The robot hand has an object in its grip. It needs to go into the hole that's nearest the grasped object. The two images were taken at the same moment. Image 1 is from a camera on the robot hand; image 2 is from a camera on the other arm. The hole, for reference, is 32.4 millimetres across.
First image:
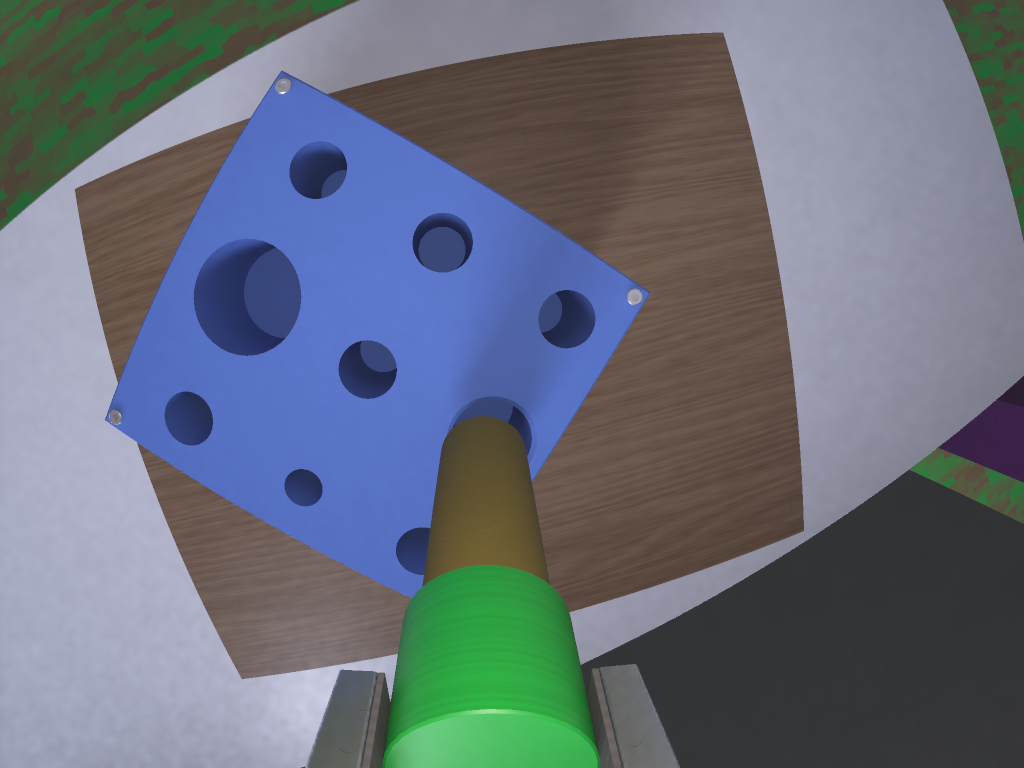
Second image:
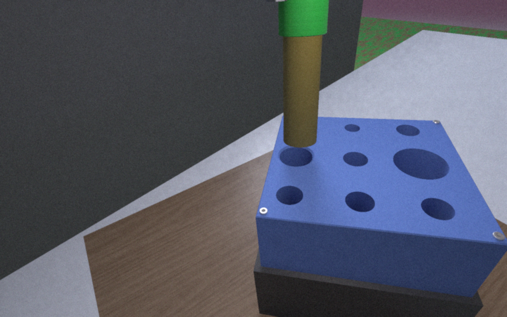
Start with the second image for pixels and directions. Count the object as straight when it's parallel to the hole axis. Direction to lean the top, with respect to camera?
Toward the camera.
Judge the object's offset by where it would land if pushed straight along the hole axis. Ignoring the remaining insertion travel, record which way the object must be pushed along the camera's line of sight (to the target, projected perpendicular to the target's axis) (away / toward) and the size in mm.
Toward, 3 mm
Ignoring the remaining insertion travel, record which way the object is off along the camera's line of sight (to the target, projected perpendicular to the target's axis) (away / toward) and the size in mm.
Away, 3 mm
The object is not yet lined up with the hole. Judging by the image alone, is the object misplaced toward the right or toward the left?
Toward the right
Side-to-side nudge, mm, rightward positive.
-4 mm
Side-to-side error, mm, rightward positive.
4 mm
